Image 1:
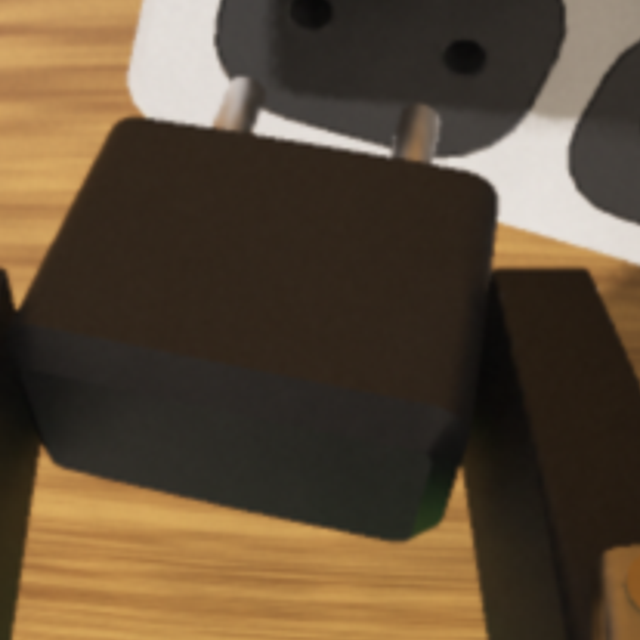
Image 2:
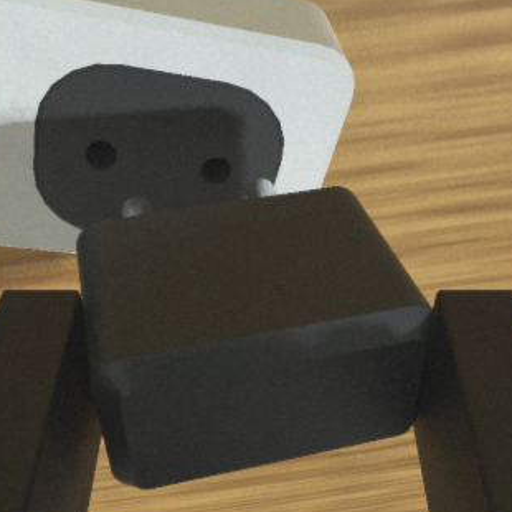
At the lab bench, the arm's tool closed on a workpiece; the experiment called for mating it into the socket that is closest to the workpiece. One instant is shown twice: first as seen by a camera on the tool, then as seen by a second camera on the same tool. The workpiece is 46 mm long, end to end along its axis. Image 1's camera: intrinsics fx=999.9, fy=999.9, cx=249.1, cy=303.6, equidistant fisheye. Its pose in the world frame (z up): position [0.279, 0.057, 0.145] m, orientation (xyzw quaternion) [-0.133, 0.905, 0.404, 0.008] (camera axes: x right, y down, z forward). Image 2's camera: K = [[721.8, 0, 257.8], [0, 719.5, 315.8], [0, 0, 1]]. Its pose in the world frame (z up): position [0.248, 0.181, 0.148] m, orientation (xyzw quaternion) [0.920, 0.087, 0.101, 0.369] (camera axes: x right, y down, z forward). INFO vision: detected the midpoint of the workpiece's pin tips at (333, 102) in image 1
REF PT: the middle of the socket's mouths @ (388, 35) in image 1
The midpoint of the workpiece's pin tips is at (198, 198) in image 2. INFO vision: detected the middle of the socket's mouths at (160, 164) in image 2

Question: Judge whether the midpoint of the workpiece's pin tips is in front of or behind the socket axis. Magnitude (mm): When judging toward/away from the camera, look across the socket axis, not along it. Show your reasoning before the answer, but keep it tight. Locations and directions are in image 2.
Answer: Image 2: tip at (198, 198), socket at (160, 164)
Image 1: tip at (333, 102), socket at (388, 35)
Let g be the gap along the axis, d the offset away from image 2's camera, and s the offset to the right in image 2
s ≈ 5.7 mm
In image 2 it looks 5.2 mm out along the axis: 0.54 g + 0.84 d - 0.04 s = 5.2
In image 1 it looks 7.4 mm out along the axis: 0.52 g - 0.85 d - 0.07 s = 7.4
Solving: g = 12.5 mm, d = -1.6 mm
So: In front, 1.6 mm

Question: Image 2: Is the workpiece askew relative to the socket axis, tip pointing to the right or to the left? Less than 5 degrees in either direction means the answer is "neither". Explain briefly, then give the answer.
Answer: Tip at (198, 198)
30 mm back along its center line: (244, 323)
If it were straight, that would be at (214, 339)
The difference has a component of 31.2 px to the right
At about 8.15 px/mm, that's 31.2 / 8.15 = 3.8 mm
Its back end leans asin(3.8 / 30) = 7° that way, so its tip points to the left
So: Left

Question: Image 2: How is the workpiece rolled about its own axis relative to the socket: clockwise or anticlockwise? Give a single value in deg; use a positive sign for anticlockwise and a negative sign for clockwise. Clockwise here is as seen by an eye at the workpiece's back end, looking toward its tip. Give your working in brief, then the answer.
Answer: Across its tip, its midline runs from (122, 209) to (272, 187)
Matched to the socket, that would run from (122, 193) to (270, 203)
So it's rolled about 14° anticlockwise
So: 14

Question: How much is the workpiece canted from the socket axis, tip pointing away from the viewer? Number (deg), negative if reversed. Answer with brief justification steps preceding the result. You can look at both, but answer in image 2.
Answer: If it were straight, the workpiece would be seen about 35° from end-on
It's seen about 32° from end-on
Its back end leans 35 - 32 = 3° toward the viewer, so its tip points away from the viewer
So: 3
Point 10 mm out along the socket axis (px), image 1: (387, 83)
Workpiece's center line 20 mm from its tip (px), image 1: (293, 233)
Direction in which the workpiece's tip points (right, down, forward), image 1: [0.25, -0.75, 0.61]
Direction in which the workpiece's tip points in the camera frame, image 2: [-0.25, -0.63, 0.73]
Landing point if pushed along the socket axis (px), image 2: (193, 154)
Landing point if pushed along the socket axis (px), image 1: (339, 41)

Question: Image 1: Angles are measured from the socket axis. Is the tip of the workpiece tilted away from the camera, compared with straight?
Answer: No
